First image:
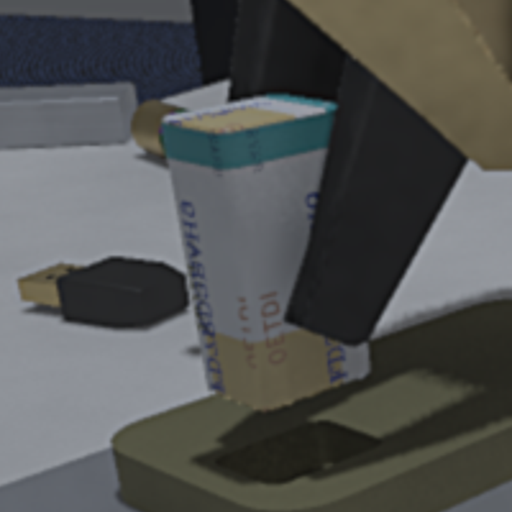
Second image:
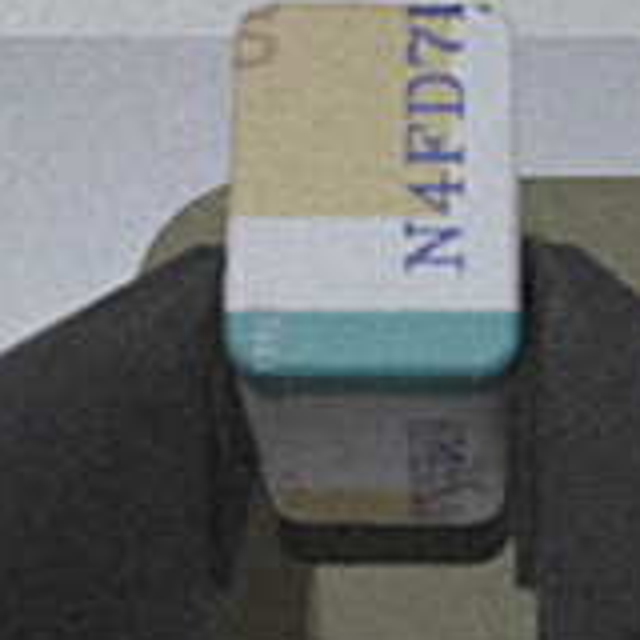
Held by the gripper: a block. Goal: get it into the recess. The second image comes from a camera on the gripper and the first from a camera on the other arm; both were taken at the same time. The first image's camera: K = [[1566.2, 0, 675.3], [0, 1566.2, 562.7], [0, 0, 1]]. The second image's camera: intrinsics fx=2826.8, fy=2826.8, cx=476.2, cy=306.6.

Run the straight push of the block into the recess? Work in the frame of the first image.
Yes. It's lined up and straight, so push it straight in.
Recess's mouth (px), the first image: [299, 451]
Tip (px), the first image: [290, 381]
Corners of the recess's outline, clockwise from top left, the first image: [206, 460], [322, 417], [390, 441], [274, 488]
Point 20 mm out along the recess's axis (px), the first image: [278, 301]
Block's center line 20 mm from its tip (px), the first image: [267, 224]
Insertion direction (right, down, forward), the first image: [0.02, 0.89, 0.46]
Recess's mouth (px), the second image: [394, 410]
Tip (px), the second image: [389, 371]
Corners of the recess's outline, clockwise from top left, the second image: [279, 260], [512, 260], [513, 565], [273, 565]
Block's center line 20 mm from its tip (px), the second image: [380, 268]
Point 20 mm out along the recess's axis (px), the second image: [383, 319]
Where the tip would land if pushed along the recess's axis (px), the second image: [394, 411]
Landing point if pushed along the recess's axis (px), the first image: [300, 451]
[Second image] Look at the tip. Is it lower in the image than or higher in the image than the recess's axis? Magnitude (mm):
0 mm
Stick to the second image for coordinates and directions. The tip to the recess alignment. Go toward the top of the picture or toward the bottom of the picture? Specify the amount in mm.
0 mm
